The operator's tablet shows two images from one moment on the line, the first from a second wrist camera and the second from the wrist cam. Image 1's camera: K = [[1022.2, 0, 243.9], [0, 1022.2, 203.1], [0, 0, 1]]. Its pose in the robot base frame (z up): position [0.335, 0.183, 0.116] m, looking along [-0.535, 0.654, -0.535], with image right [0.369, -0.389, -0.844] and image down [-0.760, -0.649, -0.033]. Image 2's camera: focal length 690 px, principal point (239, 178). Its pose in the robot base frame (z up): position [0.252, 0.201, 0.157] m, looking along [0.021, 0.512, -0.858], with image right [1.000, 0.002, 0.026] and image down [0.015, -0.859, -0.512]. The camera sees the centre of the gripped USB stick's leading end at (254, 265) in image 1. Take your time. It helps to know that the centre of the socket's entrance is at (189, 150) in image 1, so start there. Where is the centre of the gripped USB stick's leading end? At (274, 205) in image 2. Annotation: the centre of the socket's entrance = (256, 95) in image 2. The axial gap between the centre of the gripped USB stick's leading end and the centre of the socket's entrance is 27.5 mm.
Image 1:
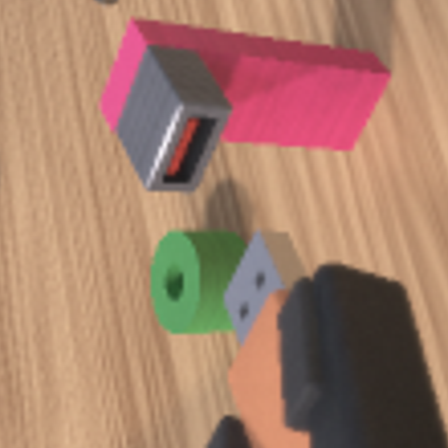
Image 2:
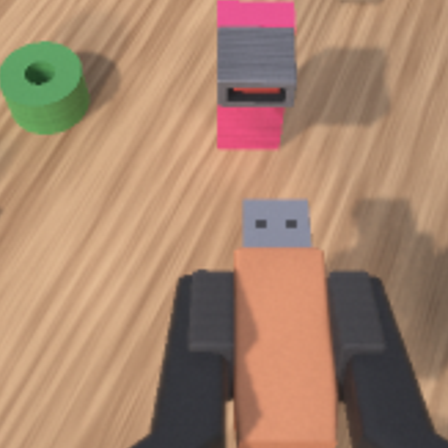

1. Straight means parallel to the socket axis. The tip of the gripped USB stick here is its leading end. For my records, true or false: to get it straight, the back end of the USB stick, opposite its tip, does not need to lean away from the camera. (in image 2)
False
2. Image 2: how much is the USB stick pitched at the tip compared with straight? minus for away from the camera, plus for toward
-7.1°
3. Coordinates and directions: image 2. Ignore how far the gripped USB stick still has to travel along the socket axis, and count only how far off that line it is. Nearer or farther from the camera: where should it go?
farther
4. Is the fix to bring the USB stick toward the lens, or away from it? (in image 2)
Away from the lens, 2.7 mm.
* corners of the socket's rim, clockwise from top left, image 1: (189, 115), (218, 118), (189, 183), (161, 182)
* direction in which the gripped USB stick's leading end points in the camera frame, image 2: [-0.01, -0.79, 0.62]
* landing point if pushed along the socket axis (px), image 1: (178, 133)
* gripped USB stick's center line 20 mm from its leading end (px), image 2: (279, 303)
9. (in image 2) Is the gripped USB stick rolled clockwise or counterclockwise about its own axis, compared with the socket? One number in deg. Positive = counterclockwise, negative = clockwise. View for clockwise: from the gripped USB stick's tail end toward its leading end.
0.0
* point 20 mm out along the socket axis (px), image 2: (257, 178)
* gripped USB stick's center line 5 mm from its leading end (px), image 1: (266, 293)
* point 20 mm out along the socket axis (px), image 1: (242, 242)
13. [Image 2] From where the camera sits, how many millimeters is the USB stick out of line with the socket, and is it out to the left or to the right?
3.2 mm, to the right
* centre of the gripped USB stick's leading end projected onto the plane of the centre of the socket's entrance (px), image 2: (271, 86)
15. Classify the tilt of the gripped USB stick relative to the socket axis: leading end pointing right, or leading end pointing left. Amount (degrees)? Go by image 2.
left, 0.8 degrees
